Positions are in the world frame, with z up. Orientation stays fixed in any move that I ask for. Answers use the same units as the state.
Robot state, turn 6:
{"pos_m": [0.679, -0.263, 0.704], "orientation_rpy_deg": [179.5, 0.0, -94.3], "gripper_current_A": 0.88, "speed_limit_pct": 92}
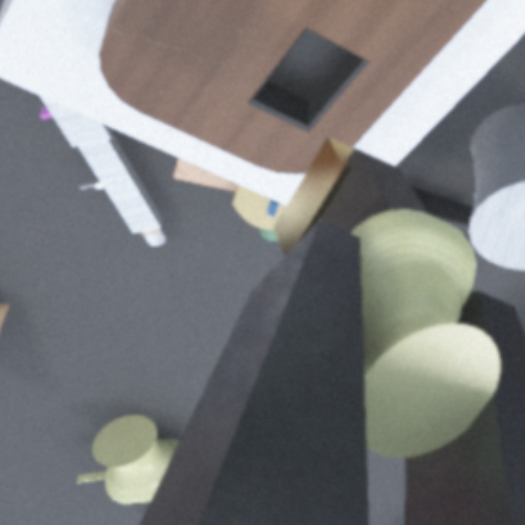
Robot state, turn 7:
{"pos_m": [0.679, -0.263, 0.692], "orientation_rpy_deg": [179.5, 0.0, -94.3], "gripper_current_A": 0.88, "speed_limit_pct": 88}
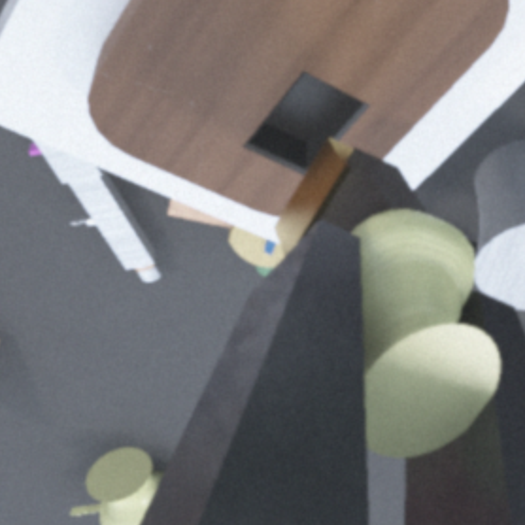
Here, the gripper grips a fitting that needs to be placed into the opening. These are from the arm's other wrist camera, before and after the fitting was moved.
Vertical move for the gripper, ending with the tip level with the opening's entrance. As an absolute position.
[0.679, -0.263, 0.679]
